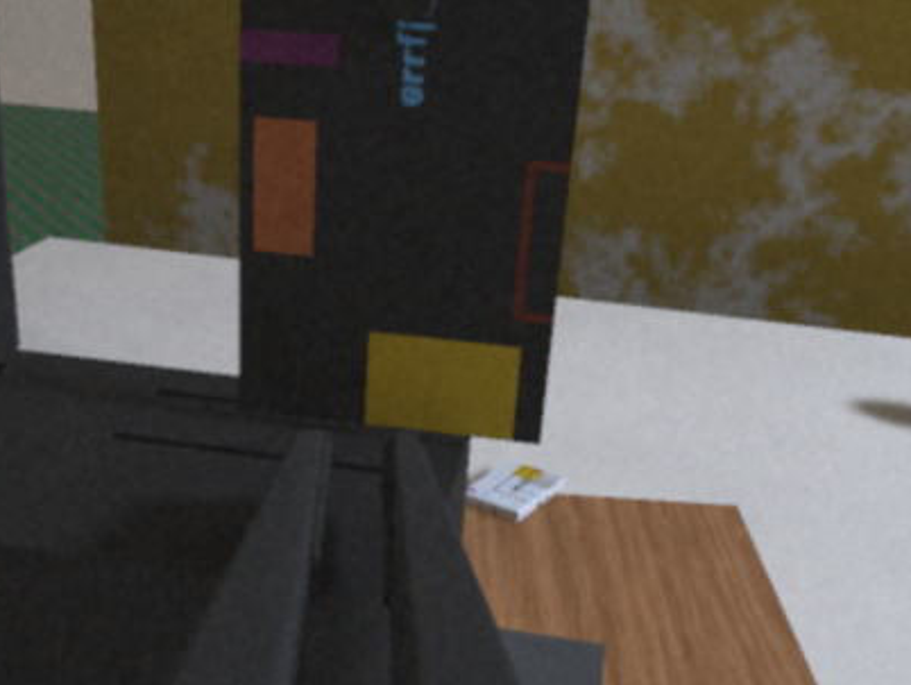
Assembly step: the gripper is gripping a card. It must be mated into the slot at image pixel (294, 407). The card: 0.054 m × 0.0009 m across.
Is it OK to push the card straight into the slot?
No. Move the card 17 mm to the left and 12 mm away from the viewer. Then slide it straight in.
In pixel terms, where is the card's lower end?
(386, 425)
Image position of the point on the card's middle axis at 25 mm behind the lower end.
(394, 288)
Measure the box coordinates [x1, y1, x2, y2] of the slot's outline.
[150, 387, 442, 428]
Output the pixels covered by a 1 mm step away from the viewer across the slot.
2.2
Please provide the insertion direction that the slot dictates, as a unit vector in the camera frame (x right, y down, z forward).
[-0.04, 0.90, 0.43]
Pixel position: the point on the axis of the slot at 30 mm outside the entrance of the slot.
(296, 251)
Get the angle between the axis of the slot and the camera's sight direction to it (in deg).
66°
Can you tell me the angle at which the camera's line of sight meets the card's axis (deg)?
67°
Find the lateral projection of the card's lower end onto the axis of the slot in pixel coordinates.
(294, 395)
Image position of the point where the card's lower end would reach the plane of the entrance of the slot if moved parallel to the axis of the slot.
(385, 438)
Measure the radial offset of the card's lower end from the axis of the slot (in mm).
21 mm
